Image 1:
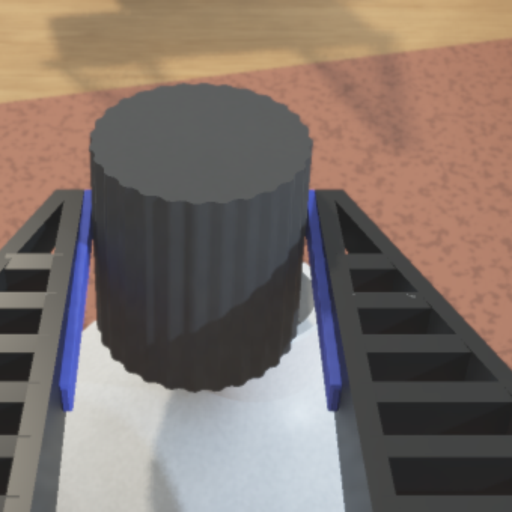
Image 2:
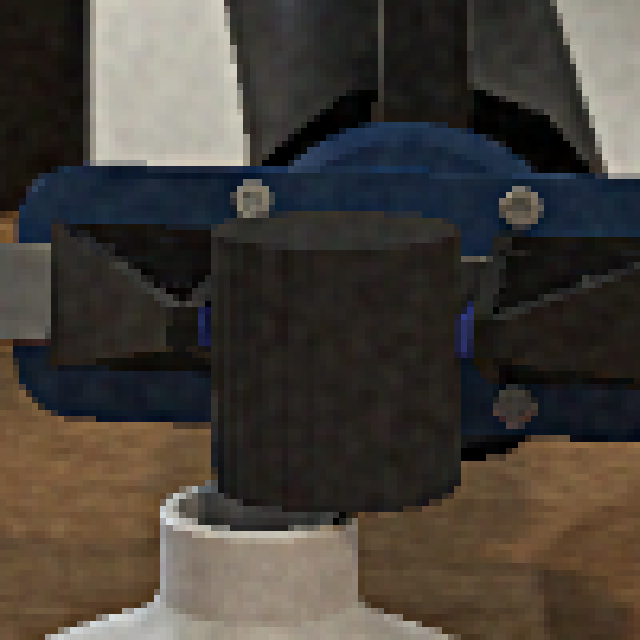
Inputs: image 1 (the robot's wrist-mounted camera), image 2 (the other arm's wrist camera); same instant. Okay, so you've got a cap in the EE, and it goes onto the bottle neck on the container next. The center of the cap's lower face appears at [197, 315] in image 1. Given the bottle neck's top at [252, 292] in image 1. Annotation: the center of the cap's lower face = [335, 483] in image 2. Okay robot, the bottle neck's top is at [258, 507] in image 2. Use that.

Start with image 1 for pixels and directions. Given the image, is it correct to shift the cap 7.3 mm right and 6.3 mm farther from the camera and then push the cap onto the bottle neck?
Yes. It's already straight, so go ahead.
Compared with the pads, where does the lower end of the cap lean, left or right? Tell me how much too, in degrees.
1° left
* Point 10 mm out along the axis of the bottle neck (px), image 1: [254, 232]
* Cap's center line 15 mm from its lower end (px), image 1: [199, 223]
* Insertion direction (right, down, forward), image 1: [0.00, 0.90, 0.44]
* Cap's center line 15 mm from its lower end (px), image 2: [335, 346]
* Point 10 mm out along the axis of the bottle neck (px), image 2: [258, 415]
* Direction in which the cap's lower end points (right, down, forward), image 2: [0.02, 0.98, 0.18]
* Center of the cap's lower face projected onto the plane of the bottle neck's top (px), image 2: [335, 494]
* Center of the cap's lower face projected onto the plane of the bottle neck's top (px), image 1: [197, 322]
